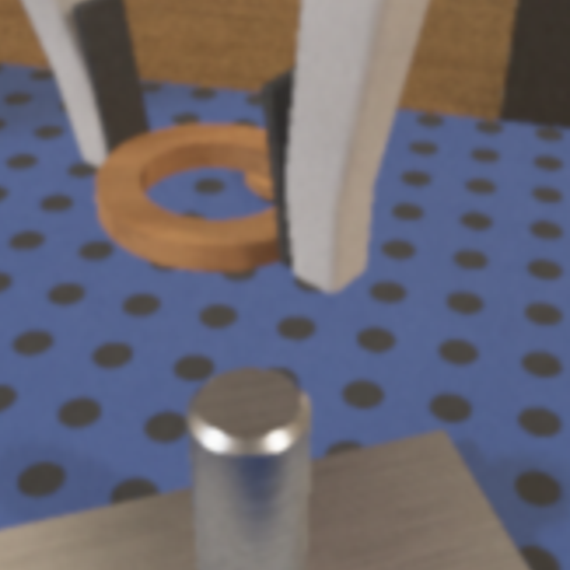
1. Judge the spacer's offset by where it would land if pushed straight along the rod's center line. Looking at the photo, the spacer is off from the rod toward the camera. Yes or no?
No
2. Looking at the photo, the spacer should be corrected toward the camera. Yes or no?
Yes
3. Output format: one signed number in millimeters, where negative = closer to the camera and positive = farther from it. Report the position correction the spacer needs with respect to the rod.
-4.2
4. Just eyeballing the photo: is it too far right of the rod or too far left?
It's too far left.
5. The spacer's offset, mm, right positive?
-4.8 mm
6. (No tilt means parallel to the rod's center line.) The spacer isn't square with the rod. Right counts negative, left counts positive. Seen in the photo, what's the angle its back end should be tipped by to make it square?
2°
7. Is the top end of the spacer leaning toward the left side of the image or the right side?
Right side
